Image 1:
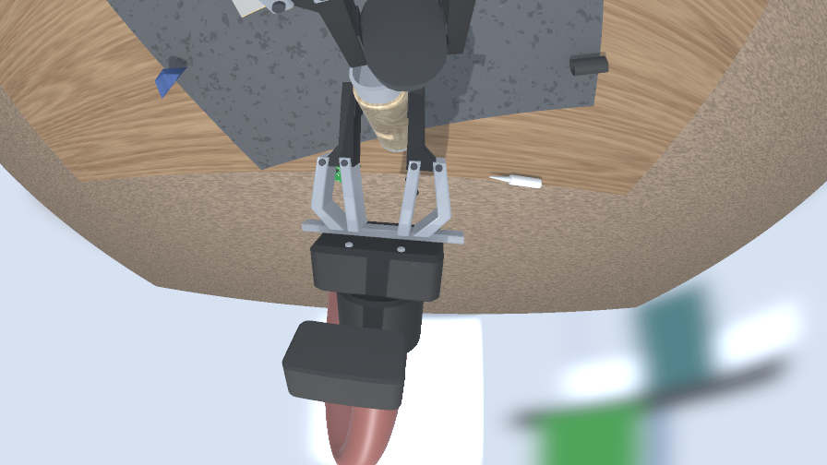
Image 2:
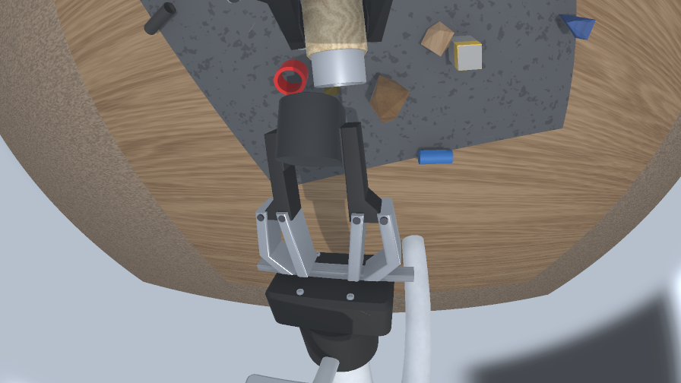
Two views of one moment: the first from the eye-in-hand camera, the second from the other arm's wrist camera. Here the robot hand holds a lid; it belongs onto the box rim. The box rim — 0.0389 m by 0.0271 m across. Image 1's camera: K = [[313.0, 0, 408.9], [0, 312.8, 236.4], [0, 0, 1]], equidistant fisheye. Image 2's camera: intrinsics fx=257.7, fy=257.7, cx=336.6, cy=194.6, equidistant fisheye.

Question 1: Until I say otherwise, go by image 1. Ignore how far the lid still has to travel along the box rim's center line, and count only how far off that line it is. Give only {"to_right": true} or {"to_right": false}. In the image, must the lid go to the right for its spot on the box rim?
{"to_right": false}
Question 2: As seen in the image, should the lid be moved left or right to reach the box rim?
Left
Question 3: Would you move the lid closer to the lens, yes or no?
No
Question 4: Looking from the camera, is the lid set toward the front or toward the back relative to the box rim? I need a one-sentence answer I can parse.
It is set toward the front.
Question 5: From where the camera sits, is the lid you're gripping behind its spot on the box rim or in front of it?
In front
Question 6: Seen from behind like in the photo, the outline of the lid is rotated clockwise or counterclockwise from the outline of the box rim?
counterclockwise
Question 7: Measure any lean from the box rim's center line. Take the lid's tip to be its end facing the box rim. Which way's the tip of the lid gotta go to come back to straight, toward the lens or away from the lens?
Toward
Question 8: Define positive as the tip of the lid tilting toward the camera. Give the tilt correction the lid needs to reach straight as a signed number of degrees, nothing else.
23
